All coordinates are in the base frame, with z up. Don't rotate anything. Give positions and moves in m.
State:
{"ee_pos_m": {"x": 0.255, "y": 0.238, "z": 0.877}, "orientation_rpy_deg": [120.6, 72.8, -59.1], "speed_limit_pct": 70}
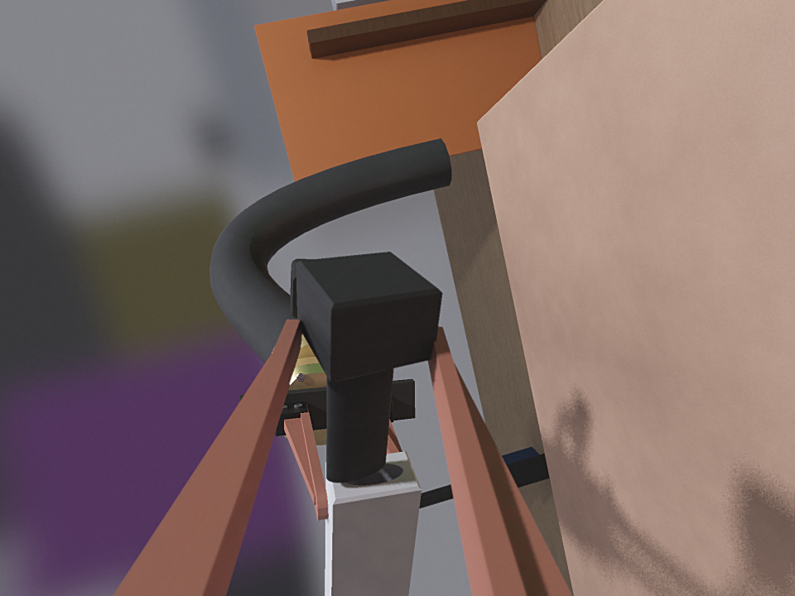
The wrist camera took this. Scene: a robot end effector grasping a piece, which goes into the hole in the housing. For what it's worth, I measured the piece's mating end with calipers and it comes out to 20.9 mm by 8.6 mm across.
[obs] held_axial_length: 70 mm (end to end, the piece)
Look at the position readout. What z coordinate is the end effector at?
0.877 m
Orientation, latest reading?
[120.6, 72.8, -59.1]
